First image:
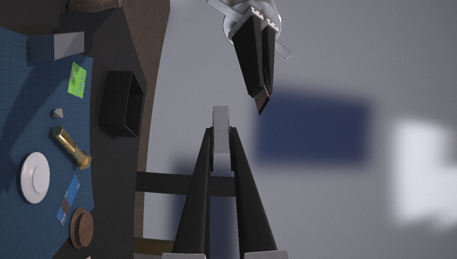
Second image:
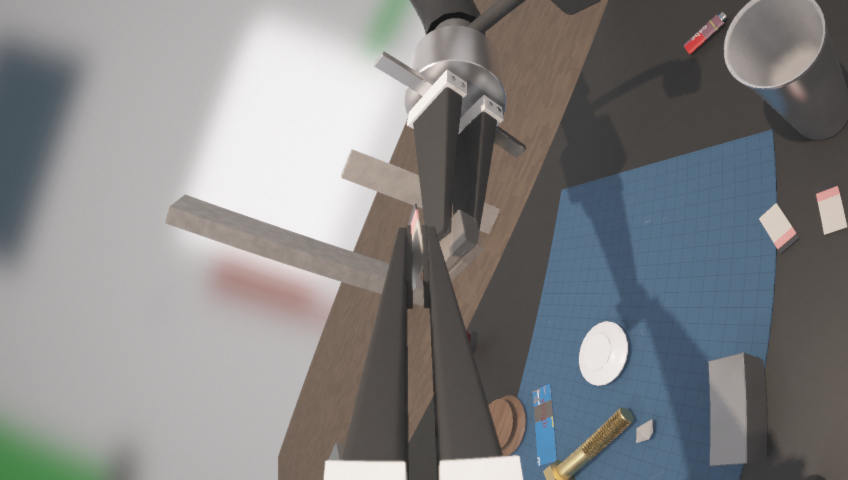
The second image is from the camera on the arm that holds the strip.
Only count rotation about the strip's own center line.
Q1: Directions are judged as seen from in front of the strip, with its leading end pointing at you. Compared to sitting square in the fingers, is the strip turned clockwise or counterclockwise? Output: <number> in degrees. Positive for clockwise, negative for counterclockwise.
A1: -15
